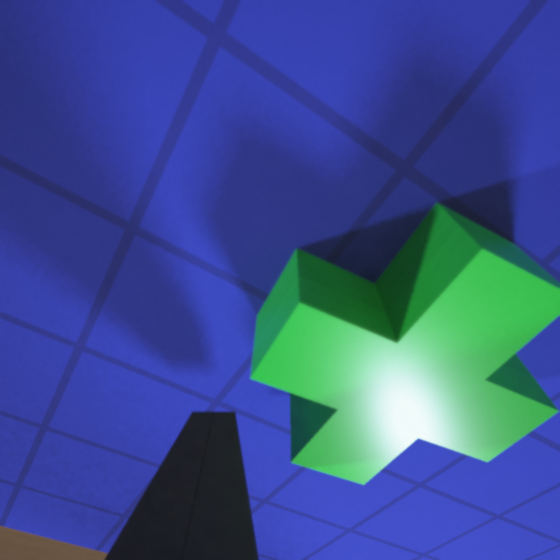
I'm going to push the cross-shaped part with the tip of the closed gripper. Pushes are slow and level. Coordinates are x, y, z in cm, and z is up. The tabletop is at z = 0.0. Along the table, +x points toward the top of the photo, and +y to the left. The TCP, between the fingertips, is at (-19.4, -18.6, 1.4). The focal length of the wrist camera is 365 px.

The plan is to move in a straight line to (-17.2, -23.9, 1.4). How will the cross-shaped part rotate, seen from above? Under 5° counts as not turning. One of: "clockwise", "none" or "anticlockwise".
anticlockwise

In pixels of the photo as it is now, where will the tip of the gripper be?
(403, 377)

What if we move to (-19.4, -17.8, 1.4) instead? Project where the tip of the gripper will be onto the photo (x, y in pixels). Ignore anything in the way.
(193, 425)

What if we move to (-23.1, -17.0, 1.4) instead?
(184, 489)

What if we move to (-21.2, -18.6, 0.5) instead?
(226, 435)
